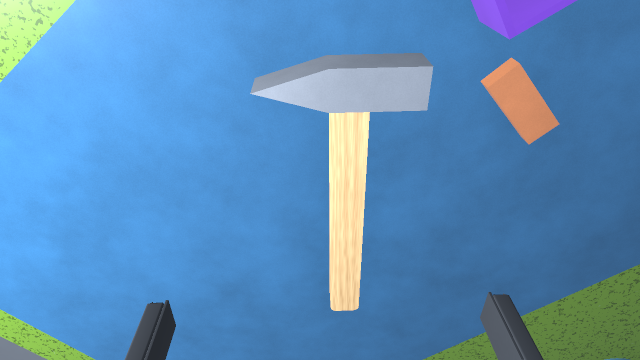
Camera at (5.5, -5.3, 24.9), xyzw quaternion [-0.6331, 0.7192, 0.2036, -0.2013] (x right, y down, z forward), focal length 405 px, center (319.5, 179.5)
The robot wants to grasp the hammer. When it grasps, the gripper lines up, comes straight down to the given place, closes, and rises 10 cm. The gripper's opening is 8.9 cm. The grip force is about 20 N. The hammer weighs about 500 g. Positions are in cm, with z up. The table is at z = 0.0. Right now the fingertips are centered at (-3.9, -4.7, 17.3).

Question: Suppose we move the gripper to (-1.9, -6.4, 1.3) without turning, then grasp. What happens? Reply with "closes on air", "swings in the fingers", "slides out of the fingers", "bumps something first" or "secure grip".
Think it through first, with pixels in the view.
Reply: Open fingertips: (265, 62) and (416, 60)
Their height above the table: 1.3 cm
Way in: a finger hits the hammer at (420, 76).
Answer: bumps something first

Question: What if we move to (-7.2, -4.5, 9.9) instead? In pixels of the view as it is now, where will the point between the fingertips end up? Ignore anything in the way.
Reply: (324, 228)
